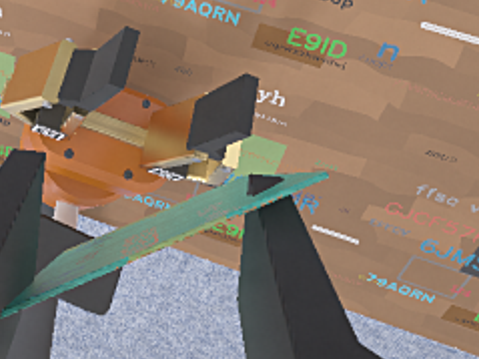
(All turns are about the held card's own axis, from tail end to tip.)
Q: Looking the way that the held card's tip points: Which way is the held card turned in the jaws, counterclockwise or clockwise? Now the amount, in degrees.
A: counterclockwise, 25 degrees
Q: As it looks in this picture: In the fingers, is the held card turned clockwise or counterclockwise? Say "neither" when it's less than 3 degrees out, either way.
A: counterclockwise
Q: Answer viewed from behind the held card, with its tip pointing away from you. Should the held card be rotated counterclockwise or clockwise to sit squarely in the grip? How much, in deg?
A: clockwise, 25 degrees
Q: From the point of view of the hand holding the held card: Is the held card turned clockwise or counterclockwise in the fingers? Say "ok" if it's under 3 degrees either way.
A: counterclockwise
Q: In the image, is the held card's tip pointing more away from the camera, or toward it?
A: away
